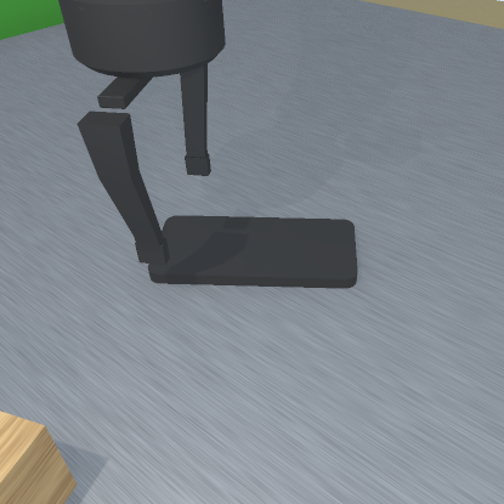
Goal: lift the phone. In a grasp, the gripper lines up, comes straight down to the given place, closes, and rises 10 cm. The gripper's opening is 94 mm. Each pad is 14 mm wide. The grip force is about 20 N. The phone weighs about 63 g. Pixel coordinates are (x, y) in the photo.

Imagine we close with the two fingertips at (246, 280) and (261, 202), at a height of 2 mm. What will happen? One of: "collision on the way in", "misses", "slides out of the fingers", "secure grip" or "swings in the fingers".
collision on the way in
